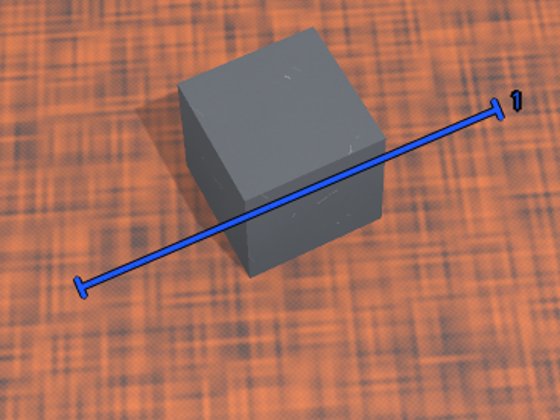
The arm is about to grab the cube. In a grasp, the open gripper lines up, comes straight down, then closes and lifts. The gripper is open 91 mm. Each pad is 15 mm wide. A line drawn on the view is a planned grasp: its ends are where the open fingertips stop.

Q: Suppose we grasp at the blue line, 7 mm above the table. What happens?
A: It's held firmly, and lifts cleanly.
